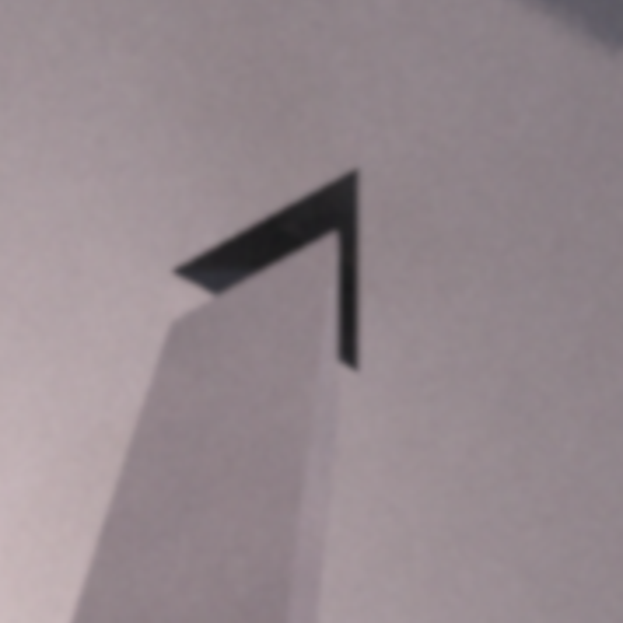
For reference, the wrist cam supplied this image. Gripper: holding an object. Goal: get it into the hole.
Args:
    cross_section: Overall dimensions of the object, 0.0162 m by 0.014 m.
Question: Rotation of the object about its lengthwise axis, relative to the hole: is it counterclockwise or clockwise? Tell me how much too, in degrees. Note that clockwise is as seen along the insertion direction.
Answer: 0°

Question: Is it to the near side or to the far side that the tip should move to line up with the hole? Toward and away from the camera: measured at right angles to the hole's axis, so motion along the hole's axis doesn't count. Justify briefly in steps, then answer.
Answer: Tip at [282, 321], hole at [295, 271]
Gap along the axis ≈ 15.8 mm
Pushed straight in, it lands at [294, 261]
Its miss has a component of 9.5 px to the near side
Scale that way ≈ 10.31 px/mm
Offset = 9.5 / 10.31 = 0.9 mm
Answer: far side

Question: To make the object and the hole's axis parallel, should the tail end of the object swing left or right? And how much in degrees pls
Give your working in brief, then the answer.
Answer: Tip at [282, 321]
30 mm back along its center line: [253, 473]
If it were straight, that would be at [253, 473]
The difference has a component of 0.0 px left
At about 14.43 px/mm, that's 0.0 / 14.43 = 0.0 mm
Its tail end leans asin(0.0 / 30) = 0° that way
Answer: 0°

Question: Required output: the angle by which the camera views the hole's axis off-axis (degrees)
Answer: 19°

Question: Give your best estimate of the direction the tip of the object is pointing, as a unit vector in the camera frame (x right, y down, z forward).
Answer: [-0.01, -0.53, 0.85]

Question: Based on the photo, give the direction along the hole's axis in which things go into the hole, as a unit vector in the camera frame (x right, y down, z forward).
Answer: [-0.01, -0.53, 0.85]

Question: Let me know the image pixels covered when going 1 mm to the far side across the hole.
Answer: 10.3

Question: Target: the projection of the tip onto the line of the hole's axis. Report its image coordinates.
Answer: [283, 332]
